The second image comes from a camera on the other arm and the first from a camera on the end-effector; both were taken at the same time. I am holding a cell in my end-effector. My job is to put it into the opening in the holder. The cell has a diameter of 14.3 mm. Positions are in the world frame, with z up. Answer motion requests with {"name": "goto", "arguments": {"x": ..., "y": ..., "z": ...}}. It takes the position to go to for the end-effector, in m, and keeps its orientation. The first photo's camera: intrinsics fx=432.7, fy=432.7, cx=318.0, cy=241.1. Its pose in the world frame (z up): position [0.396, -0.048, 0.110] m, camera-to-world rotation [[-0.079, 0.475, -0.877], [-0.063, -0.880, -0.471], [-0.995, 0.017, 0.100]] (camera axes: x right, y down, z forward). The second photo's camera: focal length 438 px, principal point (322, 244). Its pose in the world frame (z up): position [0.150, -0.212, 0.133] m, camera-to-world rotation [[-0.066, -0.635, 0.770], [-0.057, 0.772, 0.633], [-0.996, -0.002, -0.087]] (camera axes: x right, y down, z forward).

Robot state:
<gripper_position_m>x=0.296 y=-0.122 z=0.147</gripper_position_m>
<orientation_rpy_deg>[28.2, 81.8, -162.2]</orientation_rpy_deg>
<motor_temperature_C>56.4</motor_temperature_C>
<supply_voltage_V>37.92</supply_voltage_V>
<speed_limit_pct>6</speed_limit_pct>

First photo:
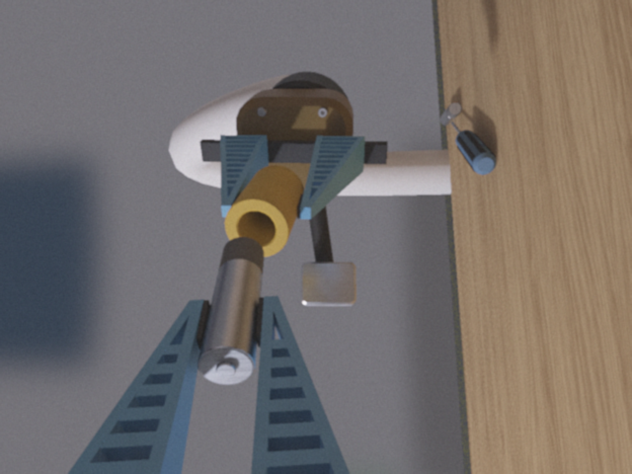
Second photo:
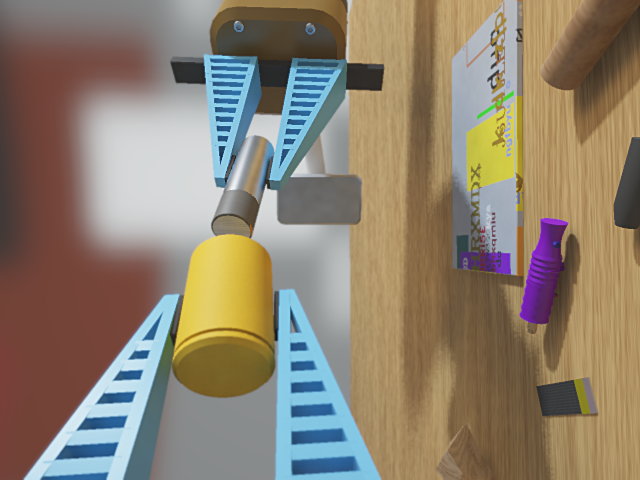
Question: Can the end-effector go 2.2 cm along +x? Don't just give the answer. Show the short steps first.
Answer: Now at x=0.296 y=-0.122 z=0.147
Move by x=0.022 y=0.000 z=0.000
x: 0.296 + 0.022 = 0.318
y: -0.122 + 0.000 = -0.122
z: 0.147 + 0.000 = 0.147
Final answer: {"name": "goto", "arguments": {"x": 0.318, "y": -0.122, "z": 0.147}}
